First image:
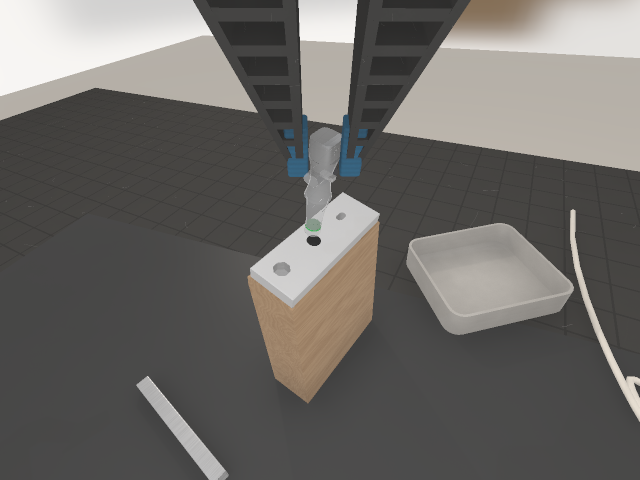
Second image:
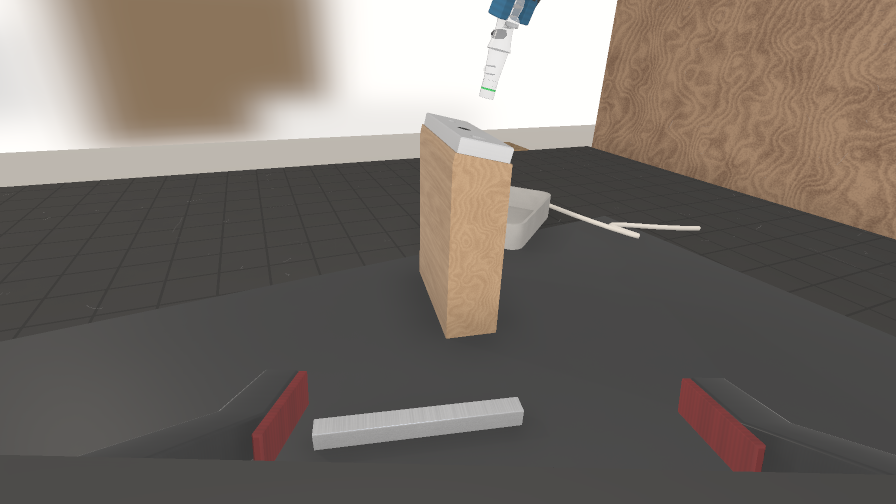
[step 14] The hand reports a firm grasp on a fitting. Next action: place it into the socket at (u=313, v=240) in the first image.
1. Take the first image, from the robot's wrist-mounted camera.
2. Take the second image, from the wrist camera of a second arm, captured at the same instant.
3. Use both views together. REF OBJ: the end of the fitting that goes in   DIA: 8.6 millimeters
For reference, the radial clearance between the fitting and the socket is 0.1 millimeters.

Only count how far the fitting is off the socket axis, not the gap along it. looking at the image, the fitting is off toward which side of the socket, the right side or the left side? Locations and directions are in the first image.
the left side
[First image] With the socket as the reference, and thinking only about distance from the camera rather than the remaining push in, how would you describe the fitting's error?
Closer to the camera than the target
